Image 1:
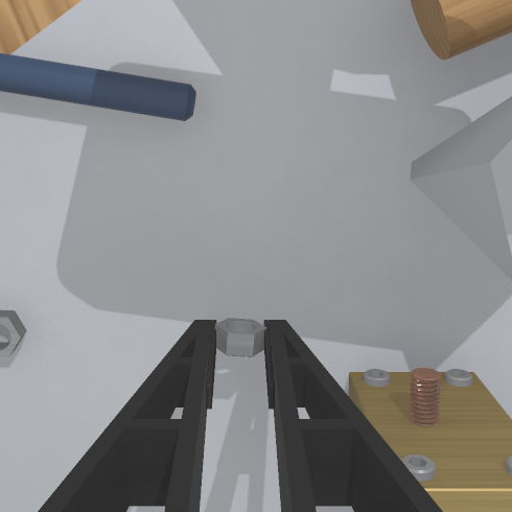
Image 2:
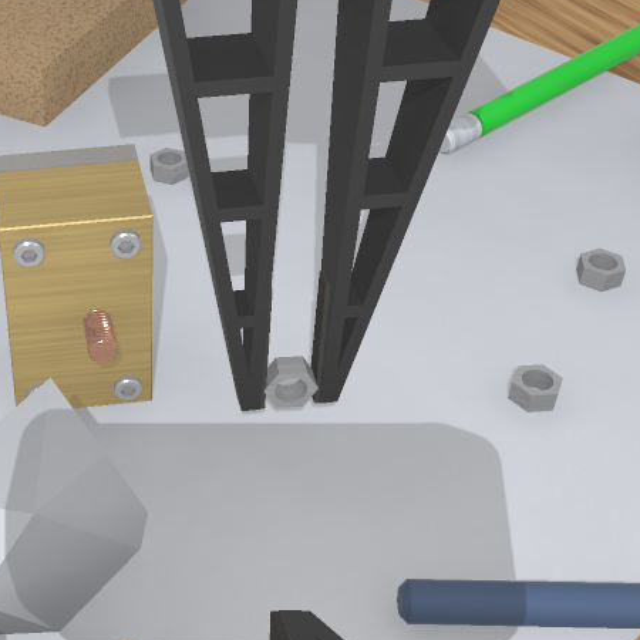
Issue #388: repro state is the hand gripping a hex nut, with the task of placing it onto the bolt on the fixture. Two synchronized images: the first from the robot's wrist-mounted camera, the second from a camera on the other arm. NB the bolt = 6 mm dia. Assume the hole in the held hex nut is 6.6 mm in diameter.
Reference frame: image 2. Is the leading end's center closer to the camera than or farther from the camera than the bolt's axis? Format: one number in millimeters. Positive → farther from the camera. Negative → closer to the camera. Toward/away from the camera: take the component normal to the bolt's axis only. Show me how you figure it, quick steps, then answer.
Image 2: leading end at (287, 373), bolt at (103, 352)
Image 1: leading end at (239, 348), bolt at (426, 373)
Let g be the gap along the axis, d the offset away from image 2's camera, and s the offset to the right in image 2
s ≈ 34.9 mm
In image 2 it looks 11.1 mm out along the axis: 0.66 g + 0.75 d - 0.08 s = 11.1
In image 1 it looks 0.9 mm out along the axis: 0.92 g + 0.34 d - 0.18 s = 0.9
Solving: g = 1.4 mm, d = 17.3 mm
Final answer: +17.3

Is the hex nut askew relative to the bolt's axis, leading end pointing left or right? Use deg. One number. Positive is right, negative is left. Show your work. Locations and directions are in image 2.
Leading end at (287, 373)
10 mm back along its center line: (294, 406)
If it were straight, that would be at (298, 406)
The difference has a component of 3.7 px left
At about 5.04 px/mm, that's 3.7 / 5.04 = 0.7 mm
Its back end leans asin(0.7 / 10) = 4° that way, so its leading end points right
Final answer: +4

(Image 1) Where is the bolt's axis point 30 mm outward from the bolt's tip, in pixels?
(432, 228)

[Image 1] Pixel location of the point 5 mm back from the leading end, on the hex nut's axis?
(241, 326)

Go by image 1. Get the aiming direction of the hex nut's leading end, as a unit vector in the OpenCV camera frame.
[-0.07, 0.99, 0.15]

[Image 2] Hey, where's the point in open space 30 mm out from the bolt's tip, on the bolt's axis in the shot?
(122, 458)

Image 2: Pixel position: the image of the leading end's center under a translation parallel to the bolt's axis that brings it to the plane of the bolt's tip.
(285, 368)

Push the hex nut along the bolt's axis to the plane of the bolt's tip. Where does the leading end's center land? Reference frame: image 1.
(239, 355)

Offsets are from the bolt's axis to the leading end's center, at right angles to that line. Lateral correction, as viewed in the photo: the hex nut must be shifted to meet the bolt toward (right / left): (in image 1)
Right

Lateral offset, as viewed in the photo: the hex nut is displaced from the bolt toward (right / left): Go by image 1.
Left
